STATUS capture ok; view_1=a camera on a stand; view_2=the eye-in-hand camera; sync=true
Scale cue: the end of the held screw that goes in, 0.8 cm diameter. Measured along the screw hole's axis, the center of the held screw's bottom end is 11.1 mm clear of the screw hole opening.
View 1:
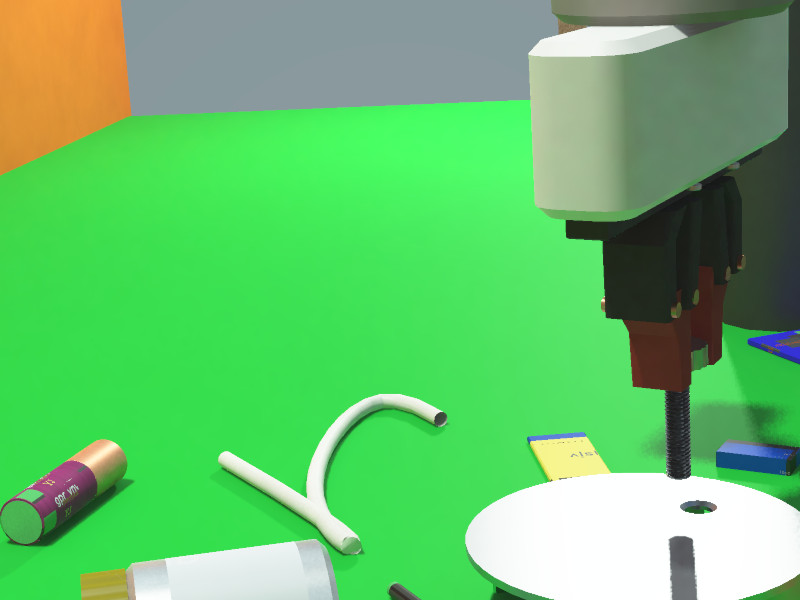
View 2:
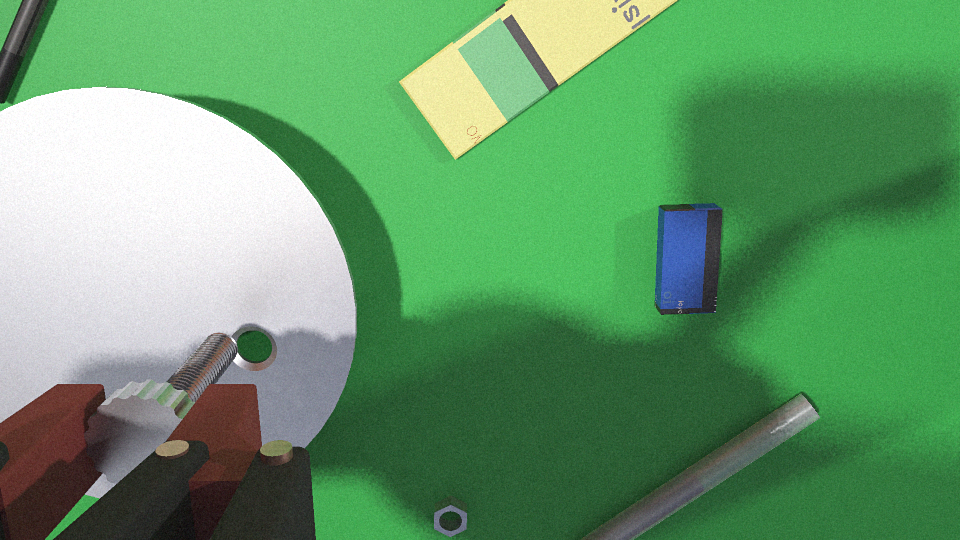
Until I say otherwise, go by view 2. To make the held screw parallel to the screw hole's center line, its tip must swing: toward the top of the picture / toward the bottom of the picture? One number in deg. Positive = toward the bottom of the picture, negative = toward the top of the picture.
0
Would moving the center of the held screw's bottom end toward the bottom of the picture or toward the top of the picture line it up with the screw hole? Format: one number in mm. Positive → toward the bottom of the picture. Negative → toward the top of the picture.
5.1
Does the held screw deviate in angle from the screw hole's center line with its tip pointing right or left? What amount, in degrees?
1° right
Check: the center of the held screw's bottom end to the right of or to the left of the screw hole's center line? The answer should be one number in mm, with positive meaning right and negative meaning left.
-3.8
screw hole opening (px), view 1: (698, 507)
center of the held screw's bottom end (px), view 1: (678, 475)
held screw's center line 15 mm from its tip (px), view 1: (677, 430)
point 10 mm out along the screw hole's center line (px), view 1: (698, 477)
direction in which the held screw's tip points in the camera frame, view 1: [0.06, 0.97, 0.25]
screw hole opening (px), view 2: (252, 349)
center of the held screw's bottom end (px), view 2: (221, 347)
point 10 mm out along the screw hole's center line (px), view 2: (241, 366)
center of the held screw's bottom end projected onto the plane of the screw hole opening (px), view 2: (235, 329)
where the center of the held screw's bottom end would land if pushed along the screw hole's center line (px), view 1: (678, 508)
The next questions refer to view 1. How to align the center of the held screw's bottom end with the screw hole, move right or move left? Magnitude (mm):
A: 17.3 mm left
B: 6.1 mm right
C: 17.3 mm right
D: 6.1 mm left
B
